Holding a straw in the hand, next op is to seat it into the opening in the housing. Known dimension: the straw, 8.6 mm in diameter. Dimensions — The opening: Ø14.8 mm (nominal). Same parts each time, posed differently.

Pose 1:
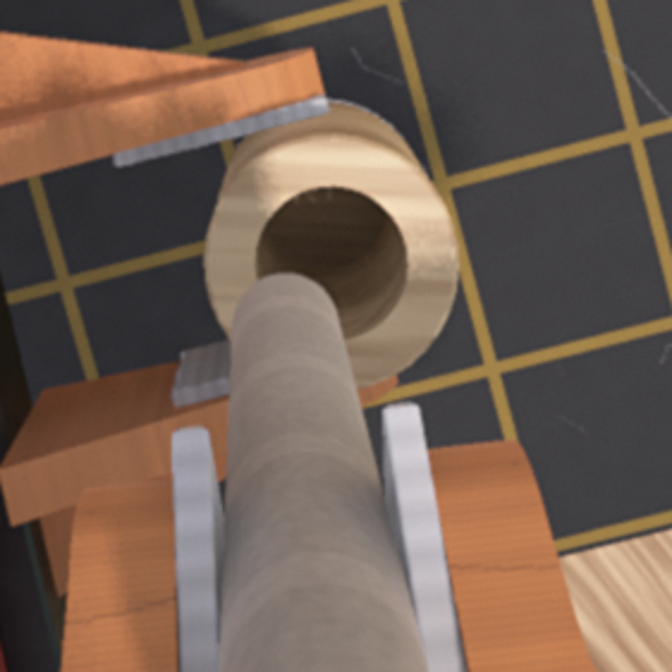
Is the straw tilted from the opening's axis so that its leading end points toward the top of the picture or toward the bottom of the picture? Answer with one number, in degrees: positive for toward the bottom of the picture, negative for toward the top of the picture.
0
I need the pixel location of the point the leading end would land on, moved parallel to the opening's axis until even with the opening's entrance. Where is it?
(286, 267)
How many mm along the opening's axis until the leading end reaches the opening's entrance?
Unclear when looking along the axis: about 10 to 25 mm. A look from the side would help.

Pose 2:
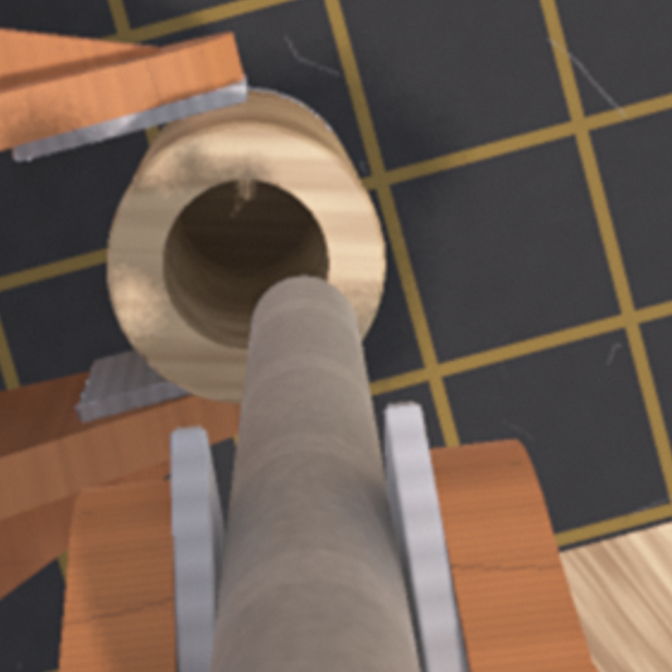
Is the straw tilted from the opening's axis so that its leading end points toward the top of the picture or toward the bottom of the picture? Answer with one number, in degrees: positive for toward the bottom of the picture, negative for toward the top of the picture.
0
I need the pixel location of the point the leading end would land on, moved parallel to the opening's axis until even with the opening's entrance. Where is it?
(299, 299)
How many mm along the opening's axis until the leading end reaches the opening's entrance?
Unclear when looking along the axis: about 0 to 13 mm. A look from the side would help.

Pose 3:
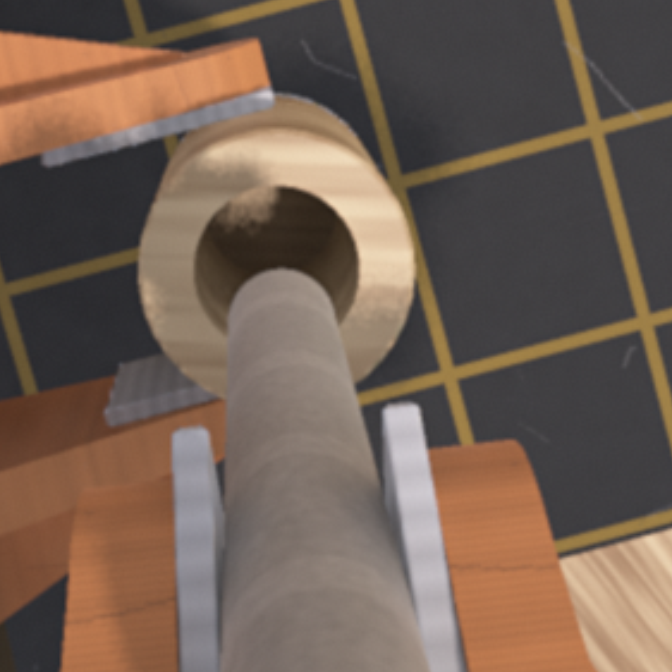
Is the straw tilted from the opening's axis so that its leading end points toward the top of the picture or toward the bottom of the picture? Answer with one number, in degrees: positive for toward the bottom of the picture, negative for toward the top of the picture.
-1
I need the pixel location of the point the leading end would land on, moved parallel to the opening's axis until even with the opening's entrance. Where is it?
(278, 291)
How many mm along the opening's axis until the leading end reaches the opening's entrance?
Unclear when looking along the axis: about 0 to 14 mm. A look from the side would help.
